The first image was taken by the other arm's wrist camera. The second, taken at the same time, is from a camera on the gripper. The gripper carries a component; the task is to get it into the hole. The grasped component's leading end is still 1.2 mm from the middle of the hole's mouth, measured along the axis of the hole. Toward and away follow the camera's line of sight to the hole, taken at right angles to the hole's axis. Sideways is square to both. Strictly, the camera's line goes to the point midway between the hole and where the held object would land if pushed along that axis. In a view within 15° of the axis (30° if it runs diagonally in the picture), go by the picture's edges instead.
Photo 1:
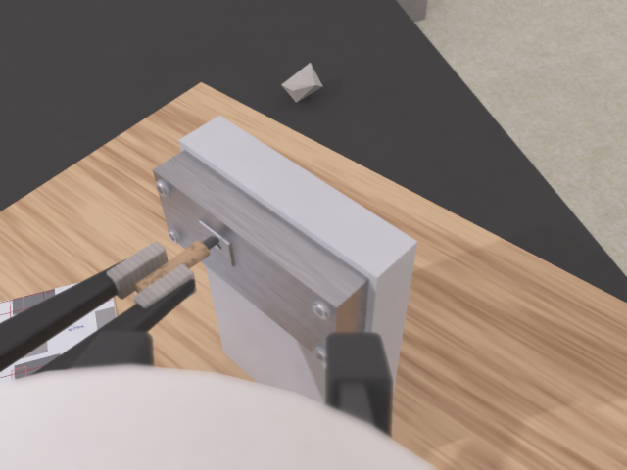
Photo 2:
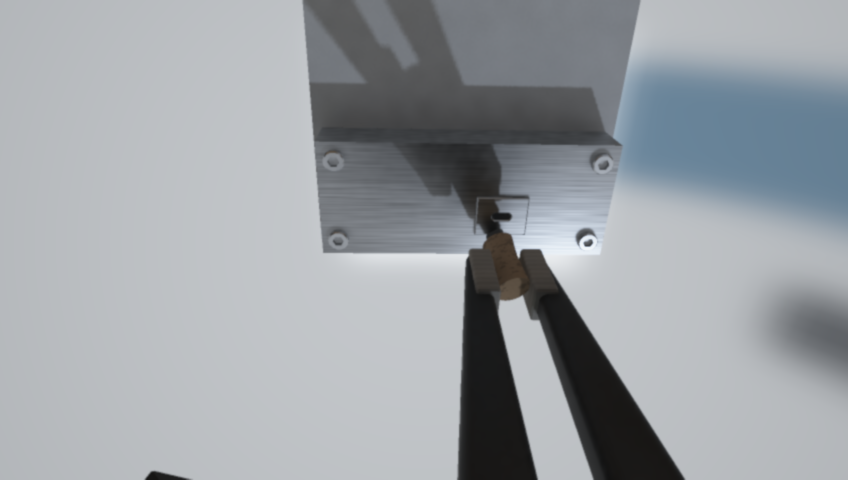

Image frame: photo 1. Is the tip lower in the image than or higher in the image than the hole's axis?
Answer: Higher
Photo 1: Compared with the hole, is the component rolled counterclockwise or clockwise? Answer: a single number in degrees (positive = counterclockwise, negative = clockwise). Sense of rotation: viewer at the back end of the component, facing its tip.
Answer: 29
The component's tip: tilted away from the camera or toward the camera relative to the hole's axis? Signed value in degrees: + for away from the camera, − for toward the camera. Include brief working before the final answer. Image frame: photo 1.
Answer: If it were straight, the component would be seen about 68° from end-on
It's seen about 68° from end-on
Its back end leans 68 - 68 = 0°
So: 0
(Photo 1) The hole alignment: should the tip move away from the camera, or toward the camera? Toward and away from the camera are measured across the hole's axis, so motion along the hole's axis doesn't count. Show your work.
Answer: Photo 1: tip at [215, 239], hole at [215, 244]
Photo 2: tip at [494, 233], hole at [501, 217]
Let g be the gap along the axis, d the offset away from photo 1's camera, and s the offset downward in photo 1
s ≈ -1.7 mm
In photo 1 it looks -0.9 mm out along the axis: 0.93 g + 0.37 d = -0.9
In photo 2 it looks -4.1 mm across the axis (right is positive): 0.88 d - 0.48 s = -4.1
Solving: g = 1.3 mm, d = -5.6 mm
So: Away
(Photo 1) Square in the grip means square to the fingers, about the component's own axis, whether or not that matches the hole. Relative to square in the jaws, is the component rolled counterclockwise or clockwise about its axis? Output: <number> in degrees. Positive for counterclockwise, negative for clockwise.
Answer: 29
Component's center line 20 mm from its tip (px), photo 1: [170, 271]
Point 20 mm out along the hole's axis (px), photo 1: [172, 276]
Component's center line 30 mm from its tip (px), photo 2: [511, 284]
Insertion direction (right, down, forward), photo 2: [-0.03, -0.47, 0.88]
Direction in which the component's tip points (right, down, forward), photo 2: [-0.03, -0.47, 0.88]
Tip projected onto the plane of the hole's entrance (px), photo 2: [493, 232]
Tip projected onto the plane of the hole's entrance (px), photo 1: [217, 237]
